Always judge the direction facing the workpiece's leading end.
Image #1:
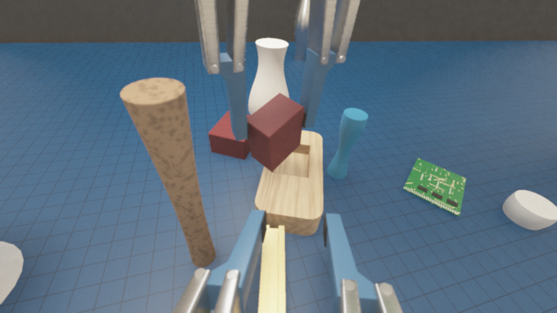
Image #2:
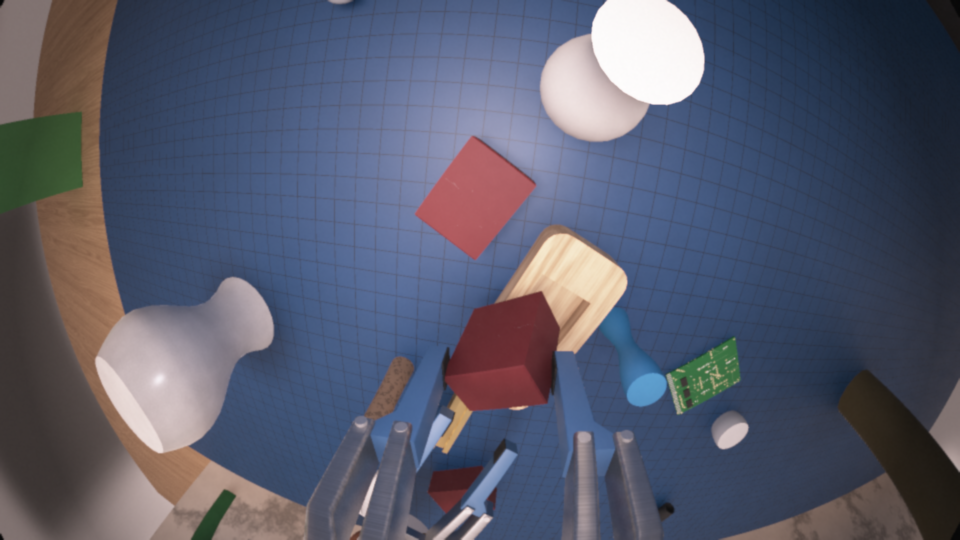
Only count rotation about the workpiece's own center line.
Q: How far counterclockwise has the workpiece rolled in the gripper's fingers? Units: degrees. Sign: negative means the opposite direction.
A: -27
